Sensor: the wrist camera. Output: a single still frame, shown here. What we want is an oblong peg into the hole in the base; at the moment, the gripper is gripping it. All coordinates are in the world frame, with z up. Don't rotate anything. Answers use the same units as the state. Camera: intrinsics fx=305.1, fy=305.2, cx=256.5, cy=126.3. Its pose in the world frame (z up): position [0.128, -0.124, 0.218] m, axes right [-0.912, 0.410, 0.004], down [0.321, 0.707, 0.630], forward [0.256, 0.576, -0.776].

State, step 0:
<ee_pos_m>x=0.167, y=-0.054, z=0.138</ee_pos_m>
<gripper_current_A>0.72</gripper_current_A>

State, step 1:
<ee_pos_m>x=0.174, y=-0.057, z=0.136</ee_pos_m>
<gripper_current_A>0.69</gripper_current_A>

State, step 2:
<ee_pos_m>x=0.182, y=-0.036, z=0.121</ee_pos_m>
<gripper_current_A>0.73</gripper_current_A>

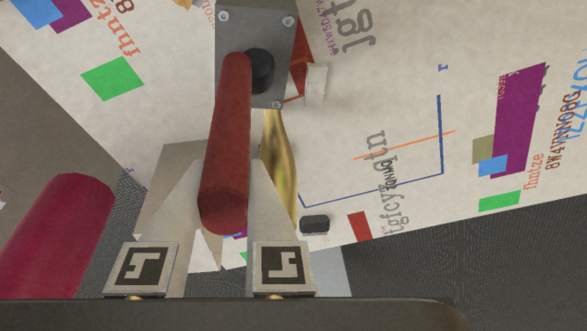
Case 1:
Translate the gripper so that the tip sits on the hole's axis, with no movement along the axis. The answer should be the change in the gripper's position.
x=-0.011, y=0.006, z=0.000
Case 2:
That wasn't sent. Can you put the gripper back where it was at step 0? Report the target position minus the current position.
x=-0.015, y=-0.018, z=0.017
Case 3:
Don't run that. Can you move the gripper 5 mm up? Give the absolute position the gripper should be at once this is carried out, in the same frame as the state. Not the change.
x=0.182, y=-0.036, z=0.126
